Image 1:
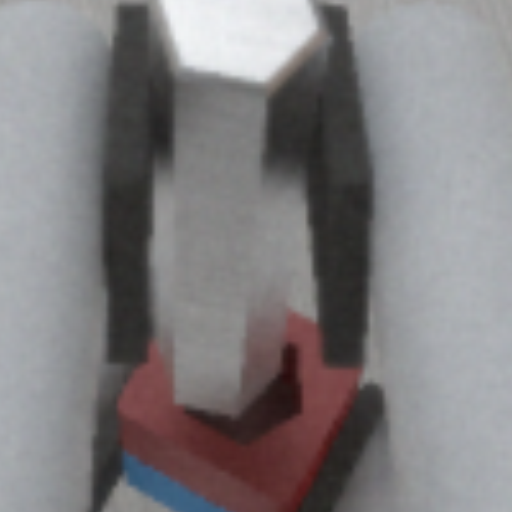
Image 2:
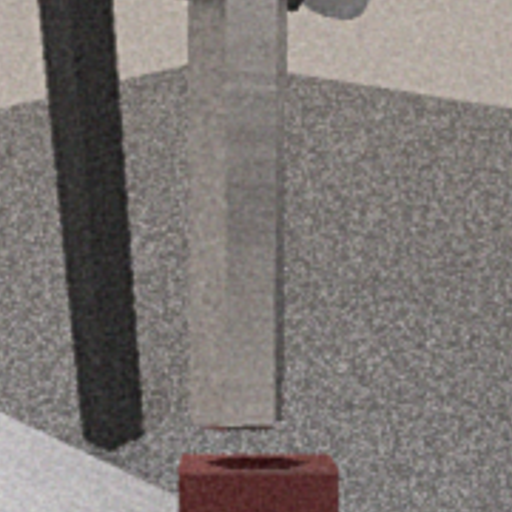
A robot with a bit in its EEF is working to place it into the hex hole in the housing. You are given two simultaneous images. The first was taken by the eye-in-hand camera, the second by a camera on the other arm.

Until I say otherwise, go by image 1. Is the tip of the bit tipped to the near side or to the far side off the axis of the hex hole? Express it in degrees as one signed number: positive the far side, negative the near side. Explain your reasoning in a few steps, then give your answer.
Tip at (217, 360)
50 mm back along its center line: (233, 103)
If it were straight, that would be at (233, 103)
The difference has a component of 0.0 px to the far side
At about 16.86 px/mm, that's 0.0 / 16.86 = 0.0 mm
Its rear end leans asin(0.0 / 50) = 0° that way
Answer: 0
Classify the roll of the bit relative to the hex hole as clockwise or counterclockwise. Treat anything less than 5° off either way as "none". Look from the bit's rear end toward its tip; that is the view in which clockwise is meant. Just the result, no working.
counterclockwise
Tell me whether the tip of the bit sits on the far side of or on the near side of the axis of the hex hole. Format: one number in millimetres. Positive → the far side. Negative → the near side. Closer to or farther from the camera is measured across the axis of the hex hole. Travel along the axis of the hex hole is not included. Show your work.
Image 1: tip at (217, 360), hex hole at (242, 380)
Image 2: tip at (237, 426), hex hole at (257, 462)
Let g be the gap along the axis, d the offset away from image 1's camera, and s the offset to the right in image 1
s ≈ -2.0 mm
In image 1 it looks 1.2 mm out along the axis: 0.27 g + 0.96 d + 0.02 s = 1.2
In image 2 it looks 3.4 mm out along the axis: 0.99 g + 0.13 d + 0.06 s = 3.4
Solving: g = 3.5 mm, d = 0.3 mm
Answer: 0.3
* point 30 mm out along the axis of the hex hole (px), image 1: (255, 252)
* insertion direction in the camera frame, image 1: [0.03, 0.45, 0.89]
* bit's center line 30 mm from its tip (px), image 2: (237, 99)
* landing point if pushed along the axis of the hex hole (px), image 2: (237, 463)
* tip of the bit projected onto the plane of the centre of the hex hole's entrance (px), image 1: (217, 373)
